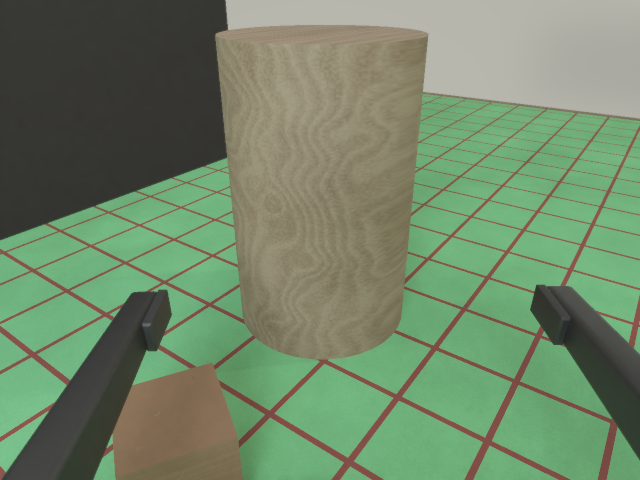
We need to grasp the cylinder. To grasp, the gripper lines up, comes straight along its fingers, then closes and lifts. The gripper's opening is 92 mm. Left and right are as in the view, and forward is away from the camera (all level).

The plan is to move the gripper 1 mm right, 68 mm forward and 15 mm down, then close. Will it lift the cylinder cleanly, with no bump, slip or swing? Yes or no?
Yes
